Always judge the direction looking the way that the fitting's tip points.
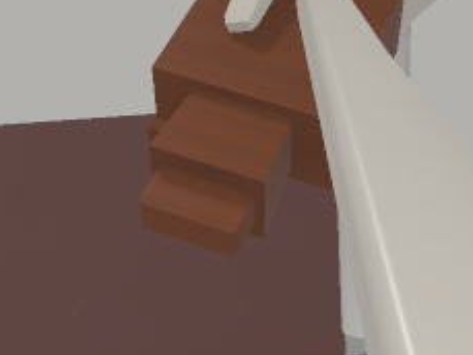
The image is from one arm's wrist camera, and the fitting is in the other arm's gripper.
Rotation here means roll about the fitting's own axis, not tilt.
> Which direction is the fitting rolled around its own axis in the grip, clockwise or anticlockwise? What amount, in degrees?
anticlockwise, 25°
